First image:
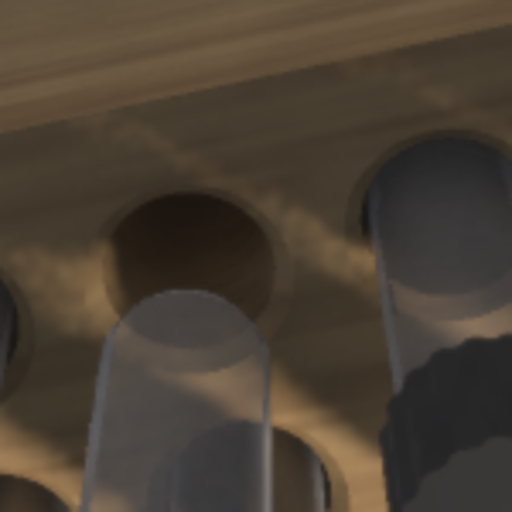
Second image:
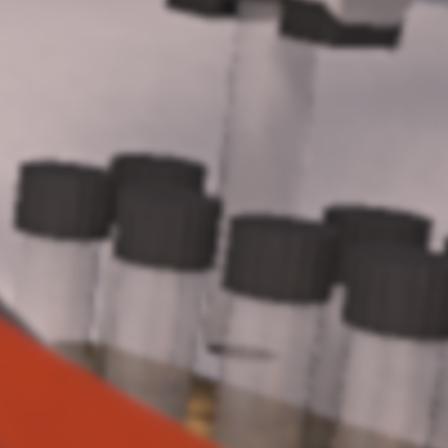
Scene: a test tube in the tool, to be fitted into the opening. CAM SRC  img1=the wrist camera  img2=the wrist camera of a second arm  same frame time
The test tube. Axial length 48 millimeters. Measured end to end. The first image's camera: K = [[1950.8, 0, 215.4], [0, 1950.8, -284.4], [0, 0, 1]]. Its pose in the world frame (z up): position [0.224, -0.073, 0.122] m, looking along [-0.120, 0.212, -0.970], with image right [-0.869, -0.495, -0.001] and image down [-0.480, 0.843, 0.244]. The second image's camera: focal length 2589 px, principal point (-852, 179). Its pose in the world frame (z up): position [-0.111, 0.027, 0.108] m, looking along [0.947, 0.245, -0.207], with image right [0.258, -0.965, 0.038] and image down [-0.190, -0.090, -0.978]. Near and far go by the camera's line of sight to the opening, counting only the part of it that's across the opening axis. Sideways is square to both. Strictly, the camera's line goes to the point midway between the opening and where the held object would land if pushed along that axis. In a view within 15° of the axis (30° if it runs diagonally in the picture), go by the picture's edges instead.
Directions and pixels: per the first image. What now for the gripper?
It's lined up and straight, so guide it straight in.
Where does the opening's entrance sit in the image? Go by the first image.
(188, 280)
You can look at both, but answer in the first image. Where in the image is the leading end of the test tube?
(186, 358)
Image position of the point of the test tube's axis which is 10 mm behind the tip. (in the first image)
(178, 479)
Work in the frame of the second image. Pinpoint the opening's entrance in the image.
(233, 416)
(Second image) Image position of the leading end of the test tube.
(241, 352)
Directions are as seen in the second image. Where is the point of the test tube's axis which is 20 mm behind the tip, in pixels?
(261, 180)
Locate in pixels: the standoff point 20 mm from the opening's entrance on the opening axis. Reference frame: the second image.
(255, 246)
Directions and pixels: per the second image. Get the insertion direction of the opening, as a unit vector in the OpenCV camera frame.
[-0.04, 0.98, 0.21]
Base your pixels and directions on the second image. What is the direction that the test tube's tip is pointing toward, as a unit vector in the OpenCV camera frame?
[-0.03, 0.98, 0.18]
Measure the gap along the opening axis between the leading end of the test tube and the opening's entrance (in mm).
8 mm
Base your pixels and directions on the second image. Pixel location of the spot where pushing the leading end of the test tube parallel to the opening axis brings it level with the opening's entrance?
(233, 416)
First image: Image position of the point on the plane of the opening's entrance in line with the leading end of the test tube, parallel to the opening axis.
(188, 281)
